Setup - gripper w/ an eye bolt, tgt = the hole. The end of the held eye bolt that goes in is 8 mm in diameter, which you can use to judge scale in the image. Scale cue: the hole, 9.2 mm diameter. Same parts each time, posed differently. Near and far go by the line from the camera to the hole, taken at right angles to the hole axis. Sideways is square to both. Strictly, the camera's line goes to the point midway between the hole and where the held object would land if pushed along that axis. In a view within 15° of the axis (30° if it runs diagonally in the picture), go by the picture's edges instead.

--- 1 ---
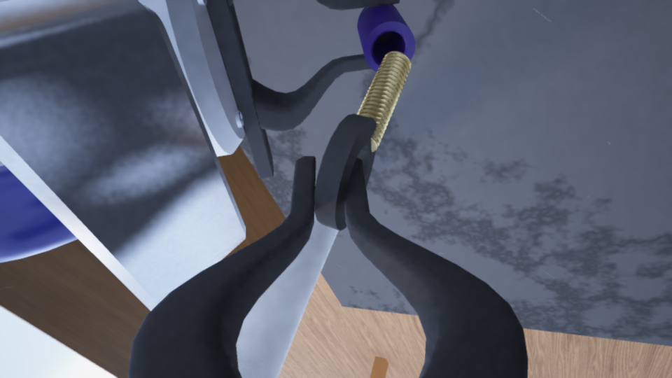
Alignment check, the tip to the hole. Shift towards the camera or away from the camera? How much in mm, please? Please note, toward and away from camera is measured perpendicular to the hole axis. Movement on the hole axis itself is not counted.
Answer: 1.8 mm towards
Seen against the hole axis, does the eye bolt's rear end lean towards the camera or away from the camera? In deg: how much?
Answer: 8° away
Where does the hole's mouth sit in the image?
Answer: (389, 49)

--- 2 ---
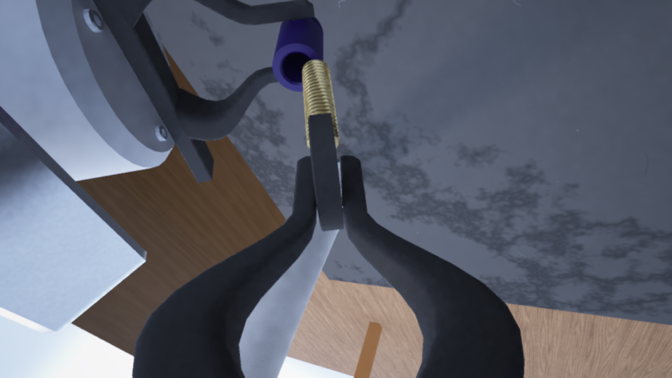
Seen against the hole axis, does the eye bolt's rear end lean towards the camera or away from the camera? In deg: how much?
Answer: 9° away
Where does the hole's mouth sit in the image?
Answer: (298, 69)

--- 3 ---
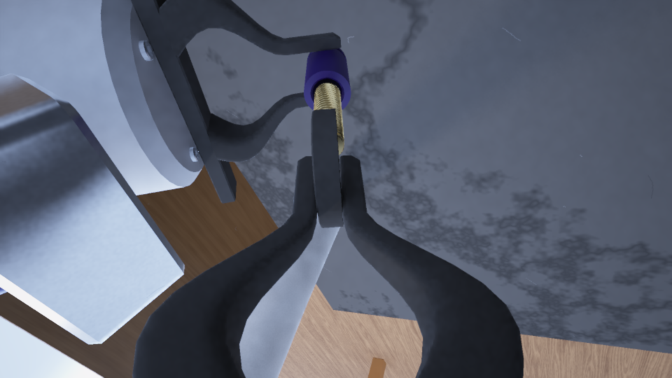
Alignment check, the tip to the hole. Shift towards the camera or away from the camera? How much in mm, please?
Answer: 0.0 mm
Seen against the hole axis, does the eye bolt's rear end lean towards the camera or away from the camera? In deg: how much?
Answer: 0°
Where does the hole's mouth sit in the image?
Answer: (327, 93)

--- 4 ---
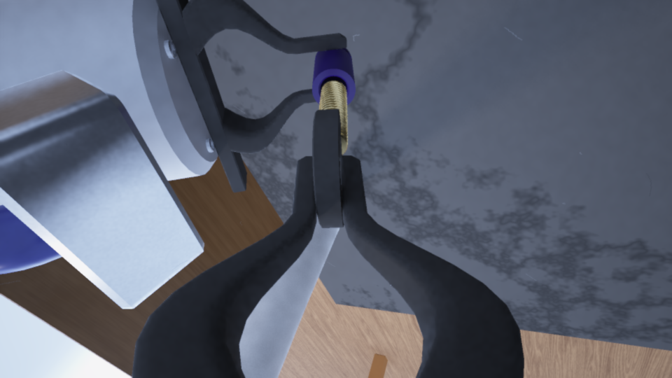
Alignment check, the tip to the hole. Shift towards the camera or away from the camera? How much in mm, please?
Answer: 3.5 mm away
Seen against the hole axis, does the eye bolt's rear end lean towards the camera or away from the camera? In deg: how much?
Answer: 1° away
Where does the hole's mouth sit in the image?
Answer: (333, 90)

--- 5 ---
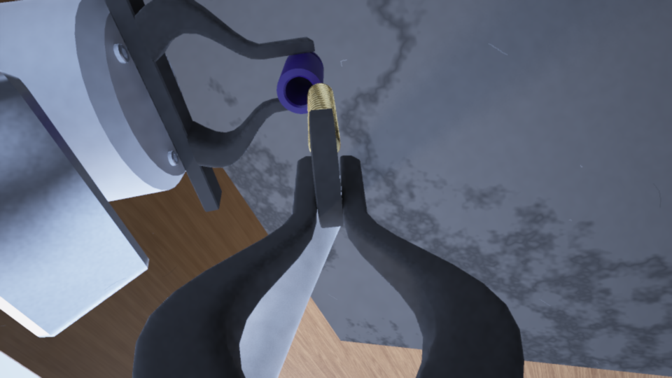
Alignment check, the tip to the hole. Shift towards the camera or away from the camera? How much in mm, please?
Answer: 1.2 mm away
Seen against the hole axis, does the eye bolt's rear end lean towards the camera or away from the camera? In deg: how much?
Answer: 5° away
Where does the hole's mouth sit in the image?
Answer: (300, 92)

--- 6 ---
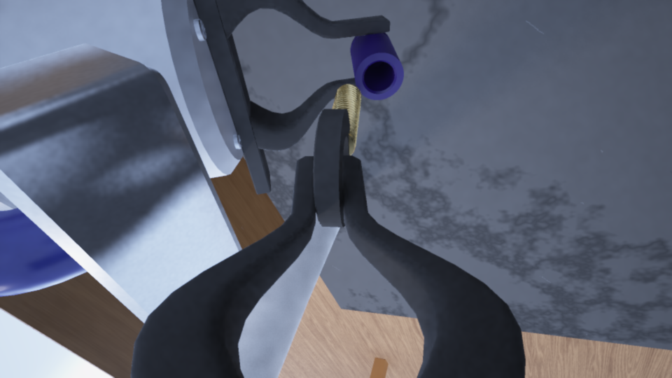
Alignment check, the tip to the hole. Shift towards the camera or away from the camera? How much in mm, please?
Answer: 2.9 mm towards
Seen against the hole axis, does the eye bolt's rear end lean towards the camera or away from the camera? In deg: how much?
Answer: 3° towards
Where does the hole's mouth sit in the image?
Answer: (379, 77)

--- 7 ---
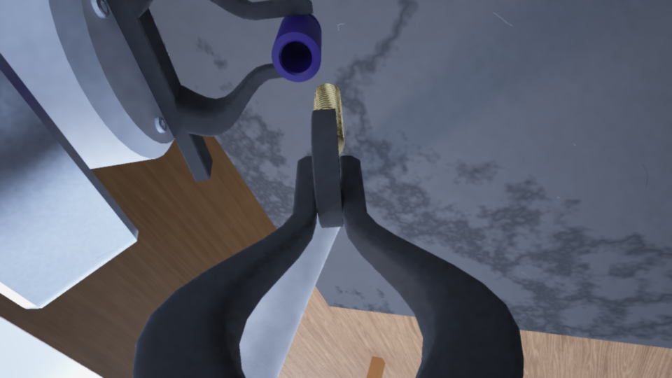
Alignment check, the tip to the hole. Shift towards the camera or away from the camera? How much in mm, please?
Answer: 8.4 mm towards
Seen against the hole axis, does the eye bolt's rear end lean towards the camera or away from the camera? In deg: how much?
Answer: 0°
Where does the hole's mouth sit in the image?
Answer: (296, 58)

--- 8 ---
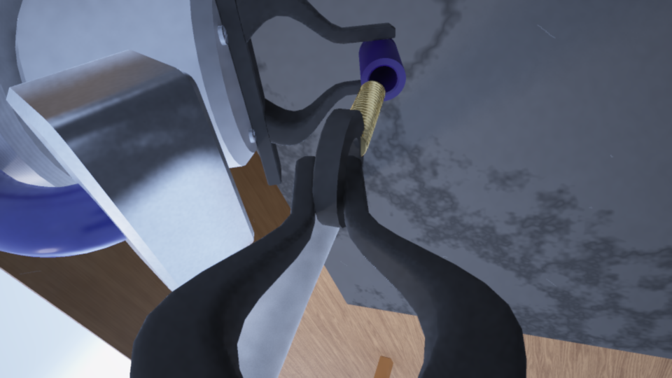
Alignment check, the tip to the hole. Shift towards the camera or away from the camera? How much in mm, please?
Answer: 1.3 mm away
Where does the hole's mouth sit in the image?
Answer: (383, 80)
